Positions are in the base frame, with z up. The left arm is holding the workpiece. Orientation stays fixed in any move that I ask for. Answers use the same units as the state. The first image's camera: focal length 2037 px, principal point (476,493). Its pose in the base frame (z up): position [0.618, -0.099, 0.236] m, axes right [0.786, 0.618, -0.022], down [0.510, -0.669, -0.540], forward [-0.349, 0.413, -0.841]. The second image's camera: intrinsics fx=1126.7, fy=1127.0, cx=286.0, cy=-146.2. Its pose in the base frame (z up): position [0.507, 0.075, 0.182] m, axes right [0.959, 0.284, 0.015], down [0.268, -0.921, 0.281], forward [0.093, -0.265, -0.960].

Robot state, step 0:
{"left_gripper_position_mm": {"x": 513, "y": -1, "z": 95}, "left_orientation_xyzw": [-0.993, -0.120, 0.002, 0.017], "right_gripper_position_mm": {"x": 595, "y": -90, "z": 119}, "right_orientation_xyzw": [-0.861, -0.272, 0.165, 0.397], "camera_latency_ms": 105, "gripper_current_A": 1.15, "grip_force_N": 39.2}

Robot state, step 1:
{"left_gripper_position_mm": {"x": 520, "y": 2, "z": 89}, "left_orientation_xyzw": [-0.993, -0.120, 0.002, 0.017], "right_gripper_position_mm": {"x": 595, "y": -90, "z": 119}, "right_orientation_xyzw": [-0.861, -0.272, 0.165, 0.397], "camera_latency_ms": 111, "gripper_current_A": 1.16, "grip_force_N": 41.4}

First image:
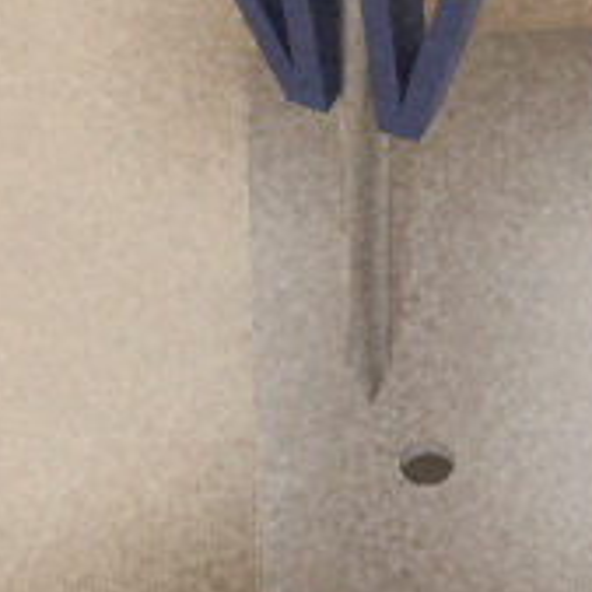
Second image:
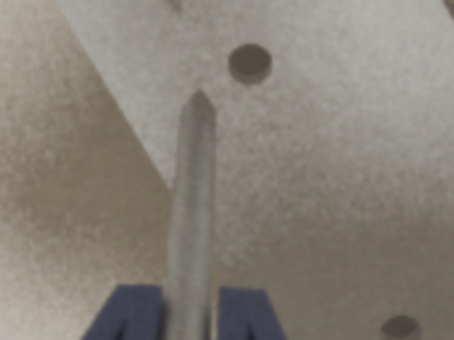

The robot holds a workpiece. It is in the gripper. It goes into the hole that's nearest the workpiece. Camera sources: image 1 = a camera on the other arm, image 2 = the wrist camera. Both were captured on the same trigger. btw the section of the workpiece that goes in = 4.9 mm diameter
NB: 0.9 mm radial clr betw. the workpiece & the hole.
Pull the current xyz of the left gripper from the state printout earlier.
{"x": 520, "y": 2, "z": 89}
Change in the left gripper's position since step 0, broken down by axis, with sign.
{"x": 7, "y": 3, "z": -6}
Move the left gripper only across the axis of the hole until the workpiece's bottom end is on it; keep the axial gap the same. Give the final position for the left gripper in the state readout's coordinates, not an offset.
{"x": 527, "y": 4, "z": 89}
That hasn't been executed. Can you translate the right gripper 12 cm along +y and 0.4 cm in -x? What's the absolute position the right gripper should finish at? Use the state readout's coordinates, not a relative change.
{"x": 591, "y": 30, "z": 119}
